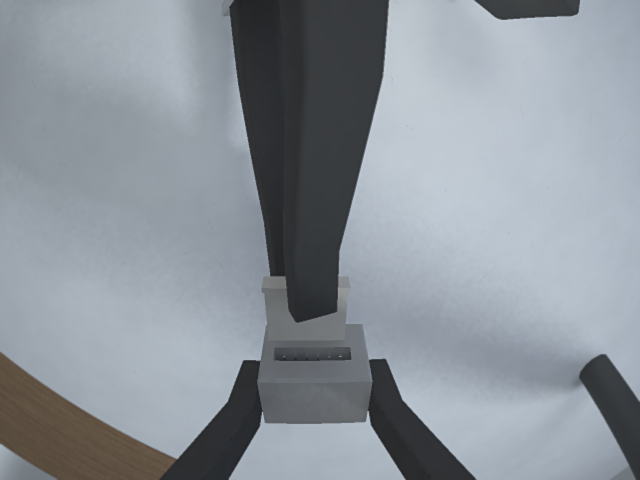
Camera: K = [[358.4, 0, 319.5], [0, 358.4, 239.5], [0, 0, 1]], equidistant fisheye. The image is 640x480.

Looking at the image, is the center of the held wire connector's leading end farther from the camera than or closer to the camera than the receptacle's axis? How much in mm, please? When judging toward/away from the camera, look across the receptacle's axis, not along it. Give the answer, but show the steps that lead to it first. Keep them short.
Leading end at [306, 335], receptacle at [312, 354]
Gap along the axis ≈ 3.8 mm
Pushed straight in, it lands at [306, 342]
Its miss has a component of 11.8 px farther from the camera
Scale that way ≈ 1.8 px/mm
Offset = 11.8 / 1.8 = 6.6 mm
Final answer: Farther, 6.6 mm
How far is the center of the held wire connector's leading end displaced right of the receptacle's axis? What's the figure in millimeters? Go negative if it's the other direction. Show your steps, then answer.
Leading end at [306, 335], receptacle at [312, 354]
Gap along the axis ≈ 3.8 mm
Pushed straight in, it lands at [306, 342]
Its miss has a component of 5.4 px left
Scale that way ≈ 2.65 px/mm
Offset = 5.4 / 2.65 = 2.0 mm
Final answer: -2.0
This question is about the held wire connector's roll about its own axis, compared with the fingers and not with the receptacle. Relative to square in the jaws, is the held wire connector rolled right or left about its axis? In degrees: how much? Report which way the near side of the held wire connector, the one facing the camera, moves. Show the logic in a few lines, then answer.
Across its leading end, its midline runs from [269, 334] to [343, 334]
Square in the fingers, that would run from [270, 344] to [340, 326]
So it's rolled about 21° left
Final answer: Left, 21 degrees
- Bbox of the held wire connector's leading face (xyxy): [268, 328, 344, 340]
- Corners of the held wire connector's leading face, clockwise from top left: [270, 329], [342, 328], [344, 340], [268, 340]
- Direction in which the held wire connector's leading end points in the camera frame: [-0.01, 0.89, 0.46]
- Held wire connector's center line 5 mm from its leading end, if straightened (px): [306, 325]
